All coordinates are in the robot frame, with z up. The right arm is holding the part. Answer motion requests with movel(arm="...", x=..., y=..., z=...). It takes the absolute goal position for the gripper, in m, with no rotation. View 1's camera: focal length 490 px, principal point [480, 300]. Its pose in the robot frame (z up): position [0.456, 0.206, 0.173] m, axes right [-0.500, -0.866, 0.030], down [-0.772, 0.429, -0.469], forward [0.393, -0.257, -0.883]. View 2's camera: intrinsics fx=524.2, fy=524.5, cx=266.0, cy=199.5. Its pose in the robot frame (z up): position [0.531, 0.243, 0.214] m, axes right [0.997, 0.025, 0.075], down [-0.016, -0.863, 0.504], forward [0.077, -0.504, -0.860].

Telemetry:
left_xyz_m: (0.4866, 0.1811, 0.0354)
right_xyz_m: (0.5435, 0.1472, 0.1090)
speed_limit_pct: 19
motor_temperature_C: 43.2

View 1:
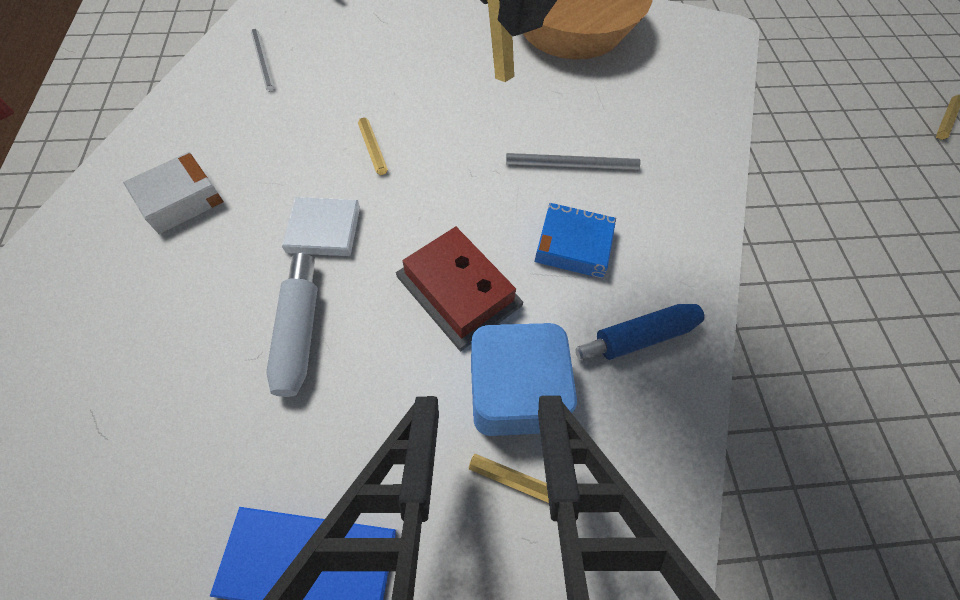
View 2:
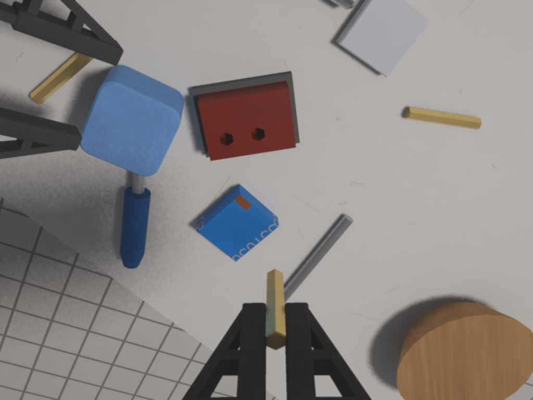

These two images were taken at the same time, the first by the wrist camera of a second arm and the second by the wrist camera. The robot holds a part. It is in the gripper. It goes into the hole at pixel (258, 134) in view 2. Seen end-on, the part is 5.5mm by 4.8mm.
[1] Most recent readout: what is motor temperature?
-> 43.2 C
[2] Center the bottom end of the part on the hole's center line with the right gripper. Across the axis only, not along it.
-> movel(arm="right", x=0.5429, y=0.1598, z=0.1090)
